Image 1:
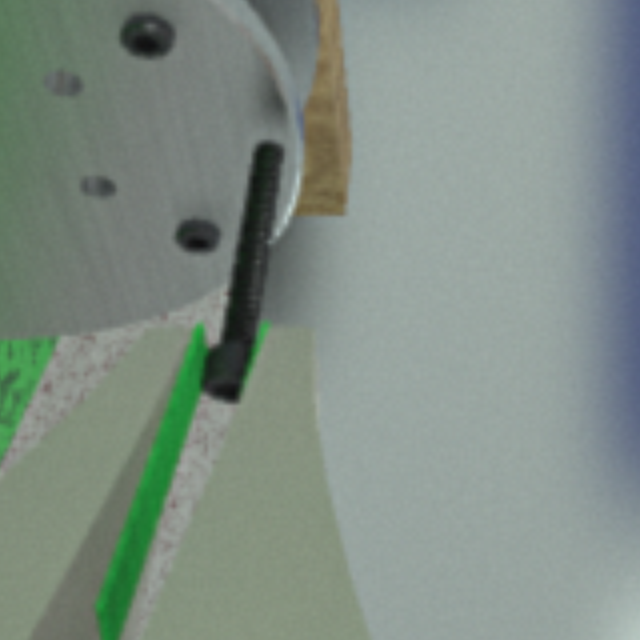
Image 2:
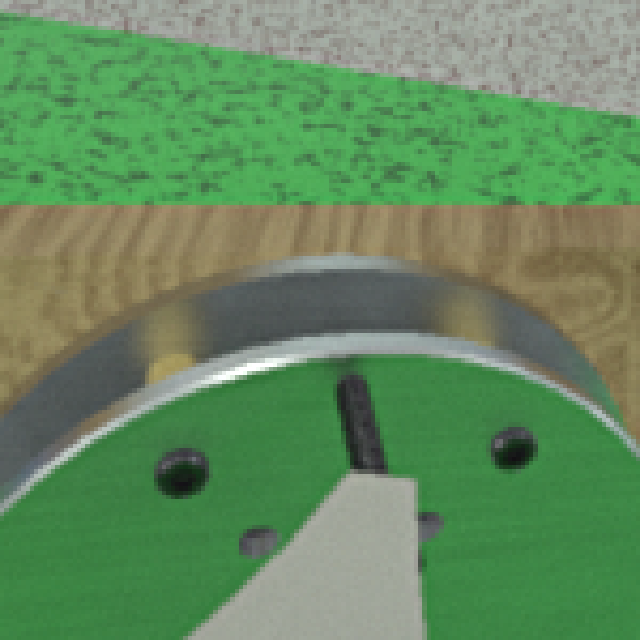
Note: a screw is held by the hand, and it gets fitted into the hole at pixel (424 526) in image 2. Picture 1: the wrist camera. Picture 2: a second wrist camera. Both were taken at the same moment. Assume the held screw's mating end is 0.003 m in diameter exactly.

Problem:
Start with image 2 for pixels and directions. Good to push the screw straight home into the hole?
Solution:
Not yet. Shift the screw 2.9 mm right and 19.9 mm away from the camera. Then guide it straight in.
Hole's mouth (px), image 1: (98, 187)
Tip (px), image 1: (269, 149)
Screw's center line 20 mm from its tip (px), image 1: (237, 343)
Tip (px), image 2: (350, 386)
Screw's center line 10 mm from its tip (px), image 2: (366, 455)
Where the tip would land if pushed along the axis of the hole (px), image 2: (347, 373)
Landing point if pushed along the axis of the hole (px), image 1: (272, 131)

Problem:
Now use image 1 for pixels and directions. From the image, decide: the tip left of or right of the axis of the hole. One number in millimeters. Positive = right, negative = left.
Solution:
14.8

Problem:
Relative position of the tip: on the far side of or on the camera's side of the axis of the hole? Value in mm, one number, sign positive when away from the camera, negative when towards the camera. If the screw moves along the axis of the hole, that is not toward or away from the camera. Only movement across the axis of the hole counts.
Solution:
-13.6

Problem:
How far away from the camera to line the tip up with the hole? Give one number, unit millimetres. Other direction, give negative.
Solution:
13.6
